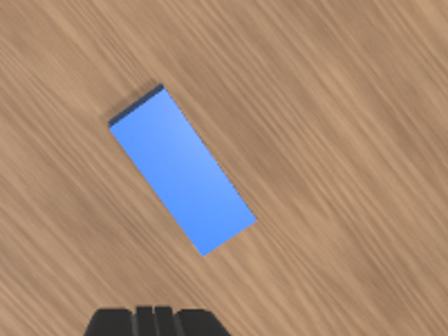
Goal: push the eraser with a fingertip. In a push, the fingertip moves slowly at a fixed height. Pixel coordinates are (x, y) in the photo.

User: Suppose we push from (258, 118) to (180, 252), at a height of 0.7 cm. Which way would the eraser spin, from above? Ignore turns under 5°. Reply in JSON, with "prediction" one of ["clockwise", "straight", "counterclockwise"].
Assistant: {"prediction": "clockwise"}
